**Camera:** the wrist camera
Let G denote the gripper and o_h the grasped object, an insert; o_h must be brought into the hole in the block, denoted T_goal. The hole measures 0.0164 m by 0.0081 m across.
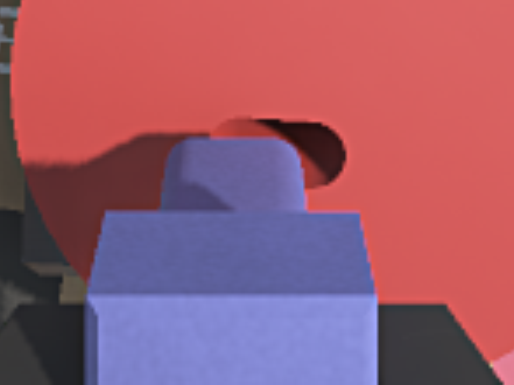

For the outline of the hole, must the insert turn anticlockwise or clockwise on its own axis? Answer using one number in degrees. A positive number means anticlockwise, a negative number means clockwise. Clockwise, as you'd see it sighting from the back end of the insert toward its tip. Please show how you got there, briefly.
Across its tip, its midline runs from (165, 169) to (300, 170)
Matched to the hole, that would run from (166, 166) to (300, 173)
So it's rolled about 3° anticlockwise
Final answer: -3

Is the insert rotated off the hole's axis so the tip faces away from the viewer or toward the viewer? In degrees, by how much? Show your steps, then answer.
Tip at (233, 169)
30 mm back along its center line: (232, 327)
If it were straight, that would be at (226, 382)
The difference has a component of 51.7 px toward the viewer
At about 11.34 px/mm, that's 51.7 / 11.34 = 4.6 mm
Its back end leans asin(4.6 / 30) = 9° that way, so its tip points away from the viewer
Final answer: 9 degrees away

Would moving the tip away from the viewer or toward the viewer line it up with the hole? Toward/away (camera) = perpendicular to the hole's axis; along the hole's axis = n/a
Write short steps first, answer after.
Tip at (233, 169), hole at (276, 153)
Gap along the axis ≈ 8.7 mm
Pushed straight in, it lands at (234, 125)
Its miss has a component of 26.8 px toward the viewer
Scale that way ≈ 8.27 px/mm
Offset = 26.8 / 8.27 = 3.2 mm
Final answer: away

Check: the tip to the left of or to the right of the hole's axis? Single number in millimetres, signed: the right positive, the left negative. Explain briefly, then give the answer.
Tip at (233, 169), hole at (276, 153)
Gap along the axis ≈ 8.7 mm
Pushed straight in, it lands at (234, 125)
Its miss has a component of 41.3 px to the left
Scale that way ≈ 8.52 px/mm
Offset = 41.3 / 8.52 = 4.8 mm
Final answer: -4.8

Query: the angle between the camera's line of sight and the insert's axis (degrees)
23

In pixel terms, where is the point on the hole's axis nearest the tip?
(277, 199)

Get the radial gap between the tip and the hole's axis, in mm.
5.8
